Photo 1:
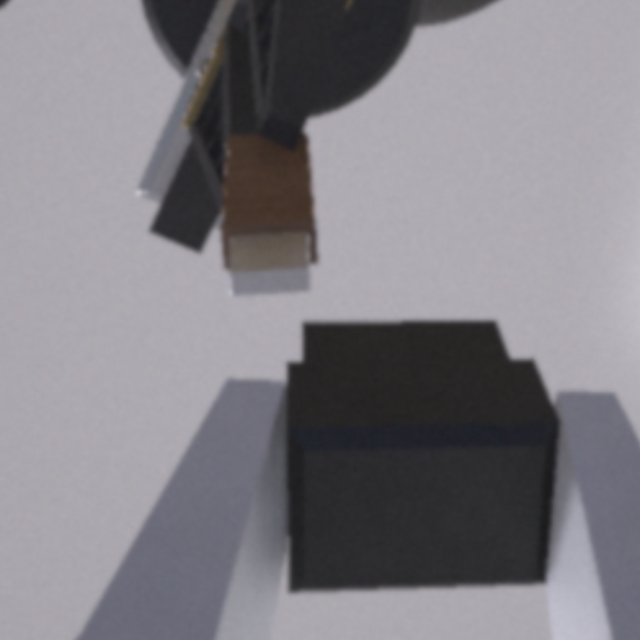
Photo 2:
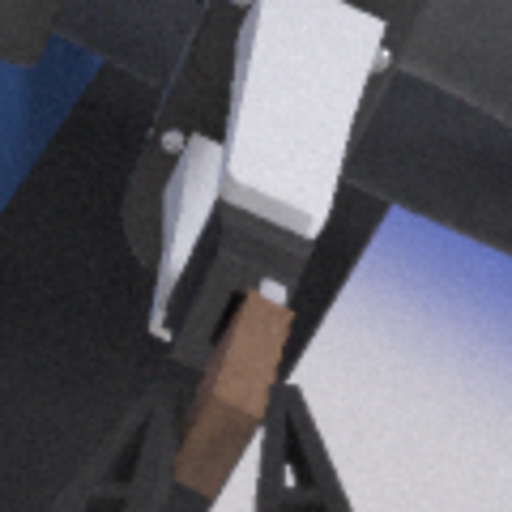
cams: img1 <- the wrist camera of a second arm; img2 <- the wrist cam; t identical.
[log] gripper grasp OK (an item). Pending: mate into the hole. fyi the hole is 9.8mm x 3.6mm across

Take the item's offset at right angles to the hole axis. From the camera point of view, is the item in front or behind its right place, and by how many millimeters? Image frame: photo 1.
In front, 1 mm

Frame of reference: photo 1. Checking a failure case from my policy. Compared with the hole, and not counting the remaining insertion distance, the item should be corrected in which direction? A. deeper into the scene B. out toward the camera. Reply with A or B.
A

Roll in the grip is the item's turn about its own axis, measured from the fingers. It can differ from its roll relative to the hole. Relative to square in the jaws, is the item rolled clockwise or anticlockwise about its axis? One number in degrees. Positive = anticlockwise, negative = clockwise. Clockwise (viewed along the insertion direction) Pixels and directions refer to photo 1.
-29

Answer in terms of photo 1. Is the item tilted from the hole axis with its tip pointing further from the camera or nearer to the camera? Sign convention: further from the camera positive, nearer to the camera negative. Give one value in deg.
5
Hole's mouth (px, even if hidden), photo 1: (397, 377)
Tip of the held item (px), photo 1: (270, 282)
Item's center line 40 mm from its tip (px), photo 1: (269, 152)
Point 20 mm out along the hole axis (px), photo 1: (383, 297)
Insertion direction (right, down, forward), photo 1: [0.10, 0.37, -0.92]
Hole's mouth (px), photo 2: (231, 321)
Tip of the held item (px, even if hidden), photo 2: (259, 312)
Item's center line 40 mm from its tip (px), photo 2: (212, 446)
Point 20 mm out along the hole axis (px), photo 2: (222, 381)
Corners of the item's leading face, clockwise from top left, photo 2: (265, 277), (286, 289), (253, 345), (232, 334)
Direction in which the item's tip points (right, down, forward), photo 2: [0.09, -0.38, 0.92]
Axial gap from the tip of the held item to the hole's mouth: 24 mm
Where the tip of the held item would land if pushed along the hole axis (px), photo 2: (266, 245)
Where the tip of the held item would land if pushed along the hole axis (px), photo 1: (267, 375)

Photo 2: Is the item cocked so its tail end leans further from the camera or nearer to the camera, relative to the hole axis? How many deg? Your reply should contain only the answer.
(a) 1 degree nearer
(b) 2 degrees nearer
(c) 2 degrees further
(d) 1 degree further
b
